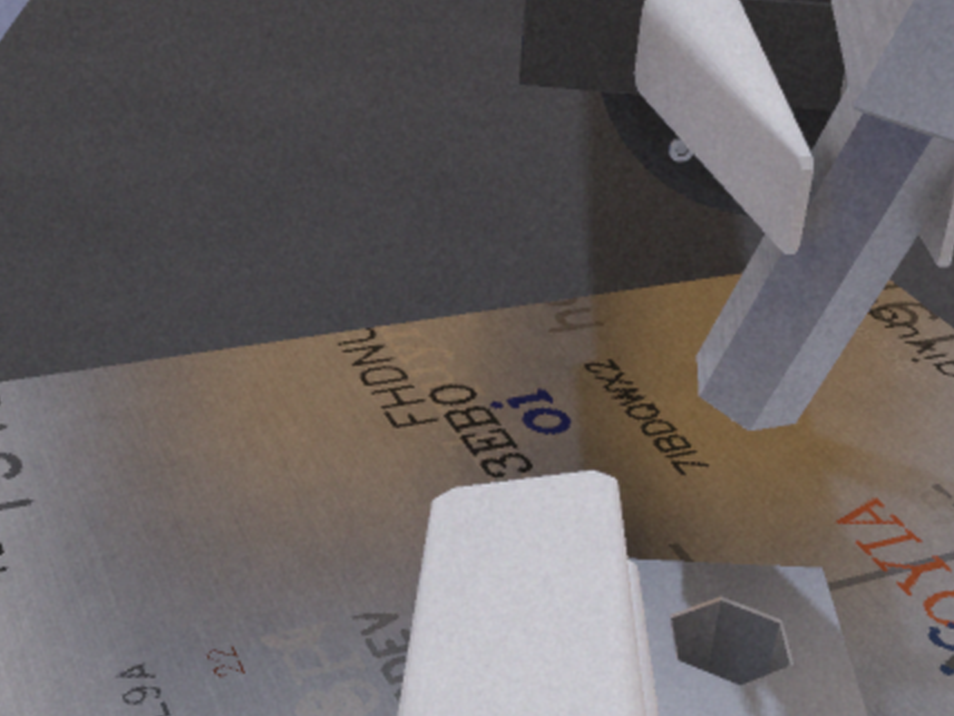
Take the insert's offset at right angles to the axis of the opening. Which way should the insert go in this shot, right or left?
It should go right.
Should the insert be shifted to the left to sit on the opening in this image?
No
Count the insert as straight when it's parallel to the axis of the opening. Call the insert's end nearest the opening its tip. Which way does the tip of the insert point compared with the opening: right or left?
Left
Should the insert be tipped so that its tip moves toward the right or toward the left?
Its tip should move toward the right.
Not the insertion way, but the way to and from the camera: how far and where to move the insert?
24.7 mm closer to the camera
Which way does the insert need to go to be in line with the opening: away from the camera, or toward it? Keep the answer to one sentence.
It needs to go toward the camera.
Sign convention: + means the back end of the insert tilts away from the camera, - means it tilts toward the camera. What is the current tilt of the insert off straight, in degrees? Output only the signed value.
-8
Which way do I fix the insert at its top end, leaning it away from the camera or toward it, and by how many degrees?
Away from the camera, 8°
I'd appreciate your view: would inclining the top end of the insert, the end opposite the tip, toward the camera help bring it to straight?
No
